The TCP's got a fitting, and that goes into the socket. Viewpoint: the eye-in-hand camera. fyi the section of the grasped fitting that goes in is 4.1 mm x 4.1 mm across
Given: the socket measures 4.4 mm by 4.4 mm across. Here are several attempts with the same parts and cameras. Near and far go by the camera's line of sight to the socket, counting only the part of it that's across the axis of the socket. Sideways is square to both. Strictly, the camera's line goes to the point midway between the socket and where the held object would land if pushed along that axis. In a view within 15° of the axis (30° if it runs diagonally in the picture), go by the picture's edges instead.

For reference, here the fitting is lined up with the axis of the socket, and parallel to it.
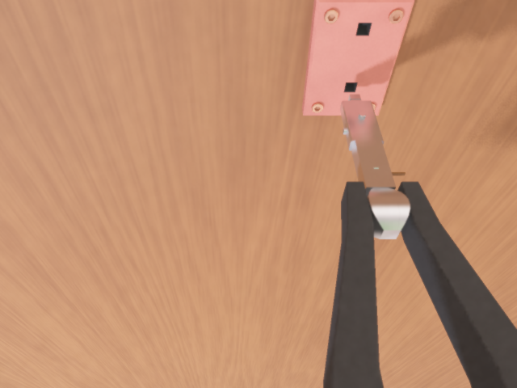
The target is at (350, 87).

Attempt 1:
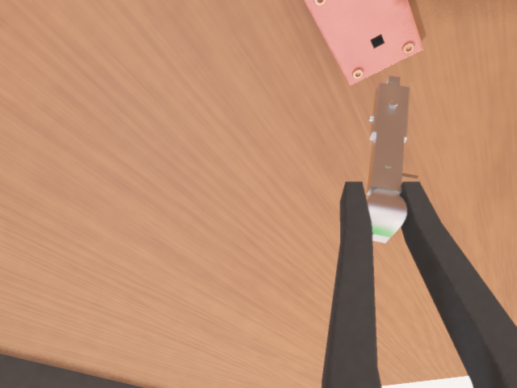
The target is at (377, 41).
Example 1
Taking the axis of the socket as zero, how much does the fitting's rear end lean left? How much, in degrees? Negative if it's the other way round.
+17.4
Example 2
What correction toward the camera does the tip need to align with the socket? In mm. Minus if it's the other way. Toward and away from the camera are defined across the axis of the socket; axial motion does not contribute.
0.0
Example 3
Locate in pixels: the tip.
(392, 80)

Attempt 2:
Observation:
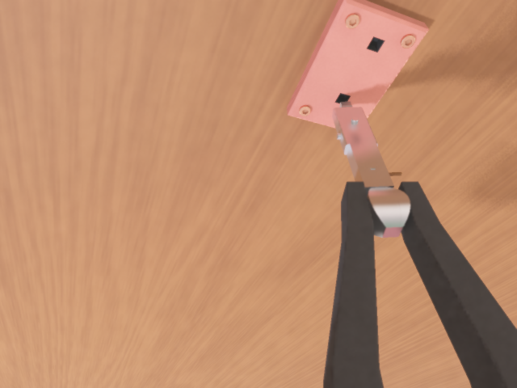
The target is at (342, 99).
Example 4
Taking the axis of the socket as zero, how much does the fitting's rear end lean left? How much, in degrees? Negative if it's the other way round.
-2.8
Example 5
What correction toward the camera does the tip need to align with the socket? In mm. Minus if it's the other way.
+1.2
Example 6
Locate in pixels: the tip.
(344, 105)

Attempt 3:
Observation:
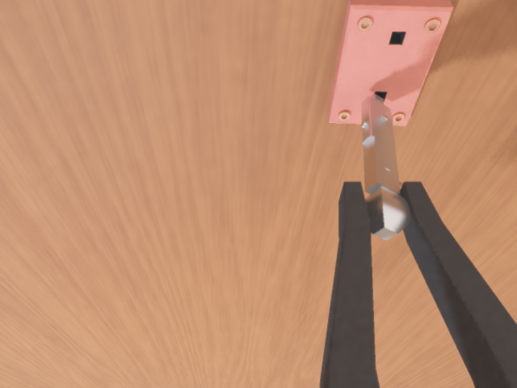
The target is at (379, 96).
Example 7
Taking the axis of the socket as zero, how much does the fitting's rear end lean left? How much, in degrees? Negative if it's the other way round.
+4.9
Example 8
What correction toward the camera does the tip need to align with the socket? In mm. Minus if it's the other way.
-0.8
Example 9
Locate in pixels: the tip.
(375, 99)

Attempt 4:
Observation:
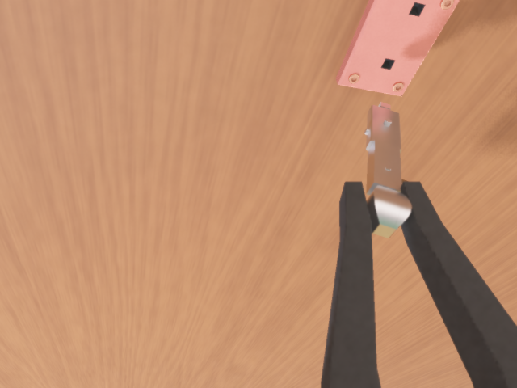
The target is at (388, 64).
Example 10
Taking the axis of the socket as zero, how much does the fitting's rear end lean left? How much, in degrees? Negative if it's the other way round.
+10.4
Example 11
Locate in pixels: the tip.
(383, 107)

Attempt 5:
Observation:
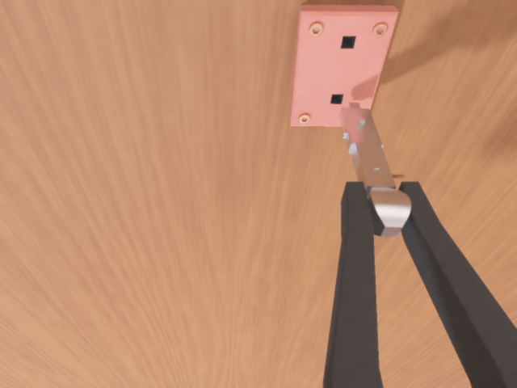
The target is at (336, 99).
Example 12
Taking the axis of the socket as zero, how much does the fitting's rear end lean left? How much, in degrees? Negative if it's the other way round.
-1.0
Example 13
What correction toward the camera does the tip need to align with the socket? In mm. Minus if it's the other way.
+2.3
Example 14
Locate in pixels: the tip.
(352, 106)

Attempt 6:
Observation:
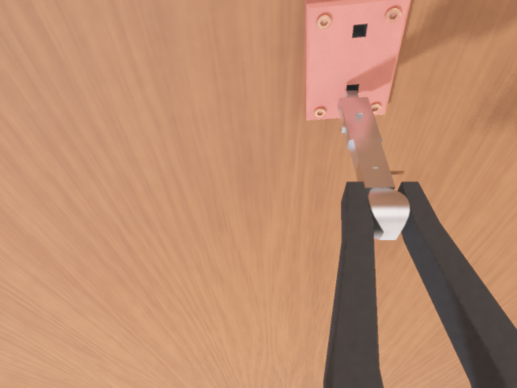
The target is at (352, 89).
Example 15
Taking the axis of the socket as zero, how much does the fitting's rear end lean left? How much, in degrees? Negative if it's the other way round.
-1.2
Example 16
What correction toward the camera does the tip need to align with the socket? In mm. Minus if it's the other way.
+0.5
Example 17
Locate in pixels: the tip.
(350, 94)
